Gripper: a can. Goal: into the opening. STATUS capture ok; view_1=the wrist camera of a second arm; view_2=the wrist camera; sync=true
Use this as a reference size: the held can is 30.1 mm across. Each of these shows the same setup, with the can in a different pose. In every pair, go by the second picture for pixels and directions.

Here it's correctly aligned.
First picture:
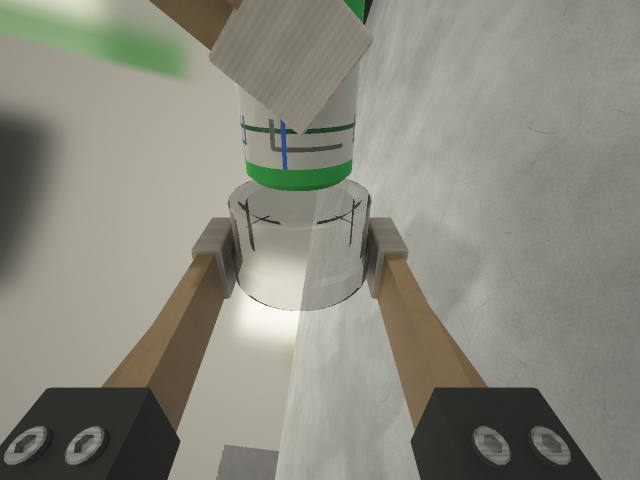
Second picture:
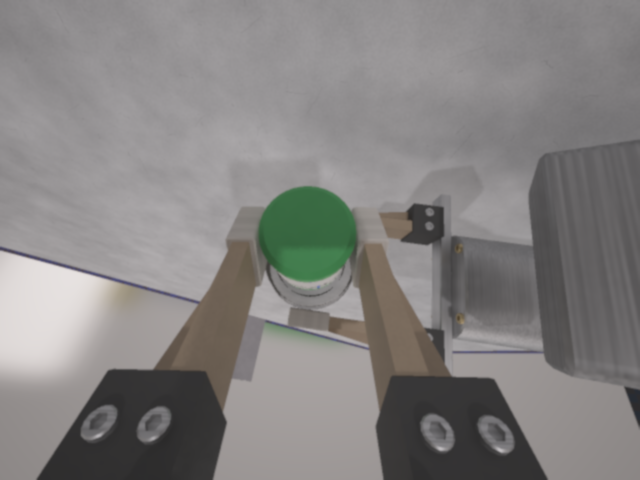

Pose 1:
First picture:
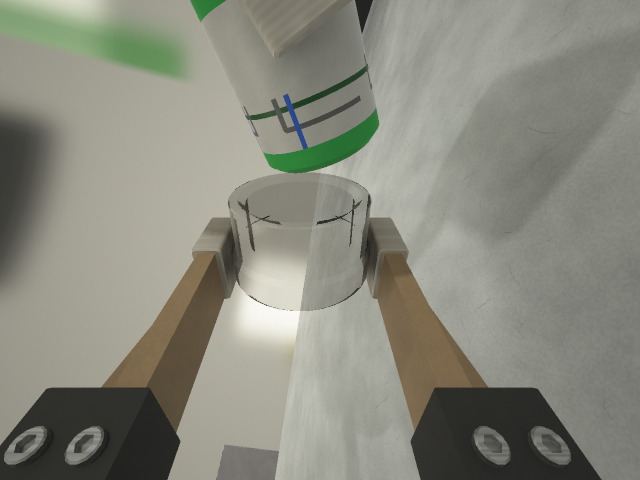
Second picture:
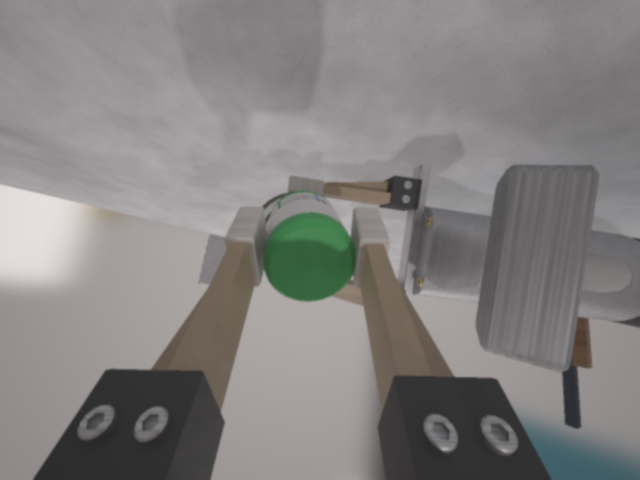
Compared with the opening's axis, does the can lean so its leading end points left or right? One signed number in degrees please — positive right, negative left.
-3.4
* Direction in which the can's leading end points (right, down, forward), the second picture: [-0.09, -0.37, 0.92]
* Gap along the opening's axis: 14.7 mm

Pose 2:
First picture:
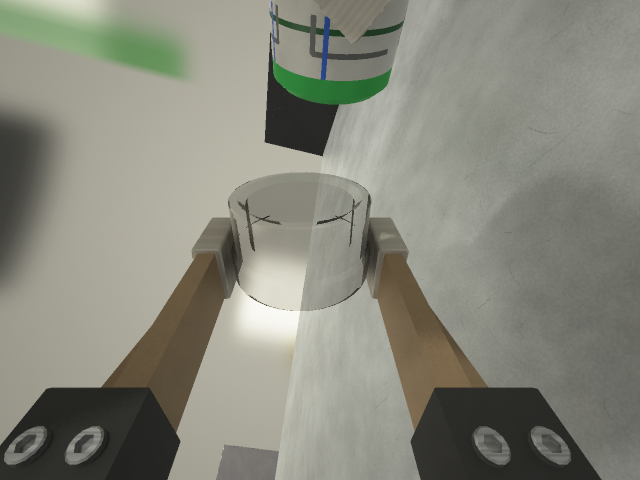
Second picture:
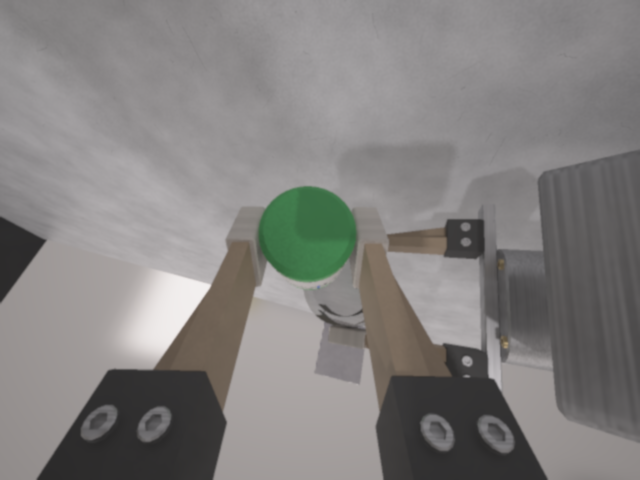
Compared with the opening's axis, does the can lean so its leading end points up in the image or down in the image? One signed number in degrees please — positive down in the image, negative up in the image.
+8.5
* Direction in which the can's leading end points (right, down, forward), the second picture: [0.02, 0.28, 0.96]
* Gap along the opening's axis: 29.8 mm

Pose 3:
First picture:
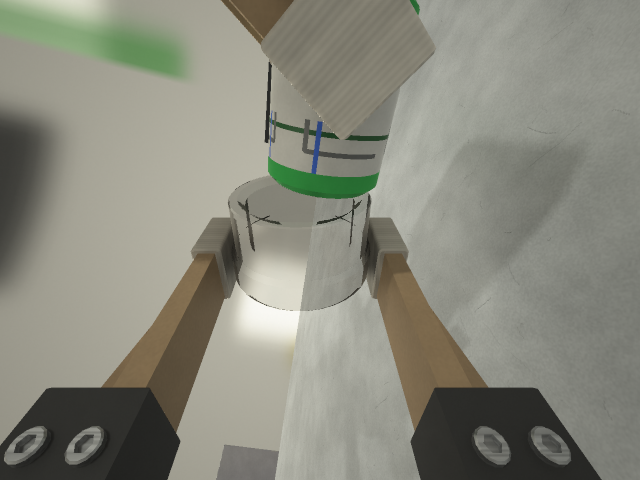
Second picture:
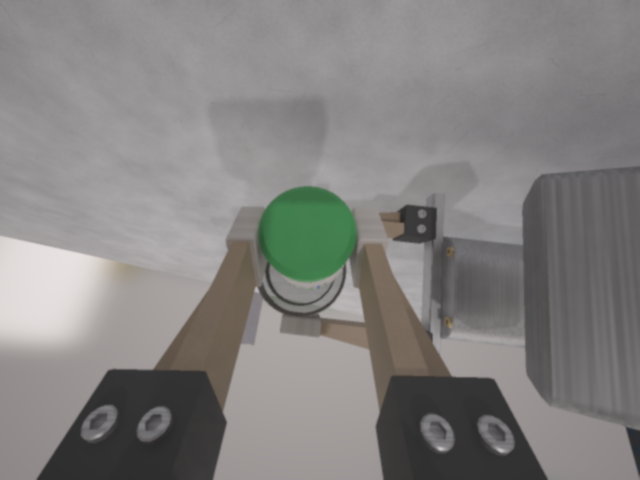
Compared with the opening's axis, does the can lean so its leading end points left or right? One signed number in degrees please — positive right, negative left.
+0.4
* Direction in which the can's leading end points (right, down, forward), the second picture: [0.02, 0.28, 0.96]
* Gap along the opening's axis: 5.5 mm

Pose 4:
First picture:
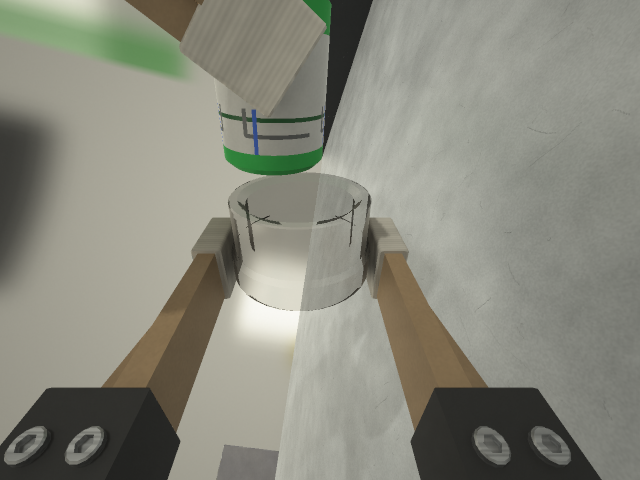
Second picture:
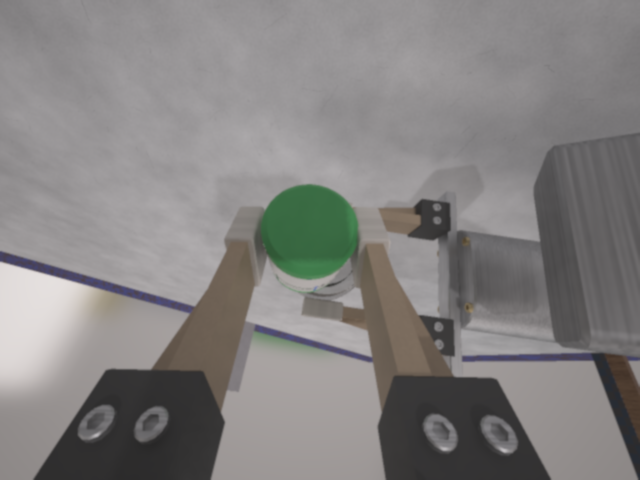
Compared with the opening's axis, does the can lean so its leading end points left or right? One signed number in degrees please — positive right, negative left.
-2.5
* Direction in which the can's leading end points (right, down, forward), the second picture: [-0.06, 0.34, 0.94]
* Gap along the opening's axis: 7.6 mm
